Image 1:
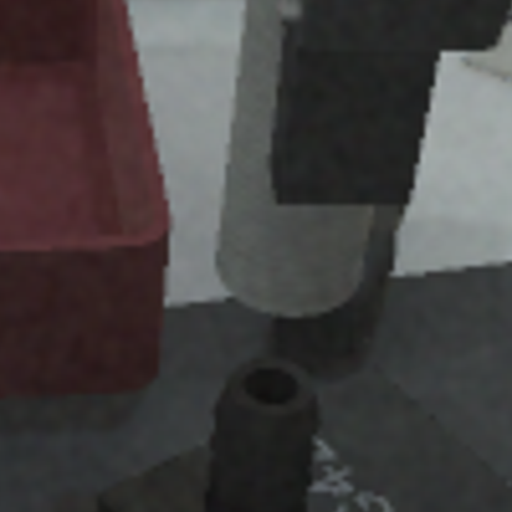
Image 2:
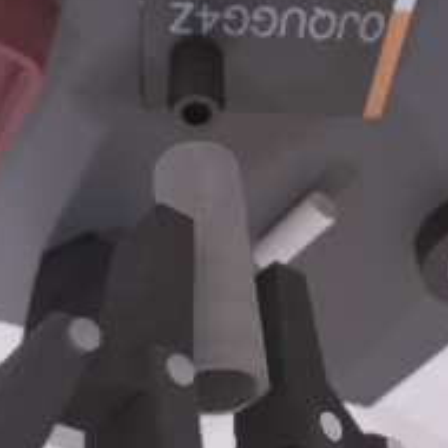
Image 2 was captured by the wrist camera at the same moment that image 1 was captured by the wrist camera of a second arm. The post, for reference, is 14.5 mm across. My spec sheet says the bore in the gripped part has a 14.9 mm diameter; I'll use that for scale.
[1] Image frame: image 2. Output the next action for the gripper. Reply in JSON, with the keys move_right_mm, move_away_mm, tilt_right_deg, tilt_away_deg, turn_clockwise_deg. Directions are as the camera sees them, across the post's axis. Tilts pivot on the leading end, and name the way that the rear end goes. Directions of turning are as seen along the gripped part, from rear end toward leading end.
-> {"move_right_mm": 0.0, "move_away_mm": 0.1, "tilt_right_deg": -3, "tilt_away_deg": -2, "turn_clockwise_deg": 0}
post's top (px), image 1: [271, 385]
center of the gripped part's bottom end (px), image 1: [287, 267]
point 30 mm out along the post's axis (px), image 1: [295, 206]
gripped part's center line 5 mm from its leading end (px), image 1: [292, 238]
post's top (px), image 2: [196, 114]
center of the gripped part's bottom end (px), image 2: [196, 171]
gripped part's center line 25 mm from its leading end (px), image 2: [204, 263]
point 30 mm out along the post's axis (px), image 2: [196, 203]
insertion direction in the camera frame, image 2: [-0.02, -0.70, 0.72]
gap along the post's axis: 20 mm
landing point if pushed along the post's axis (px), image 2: [196, 113]
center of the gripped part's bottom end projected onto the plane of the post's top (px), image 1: [271, 385]
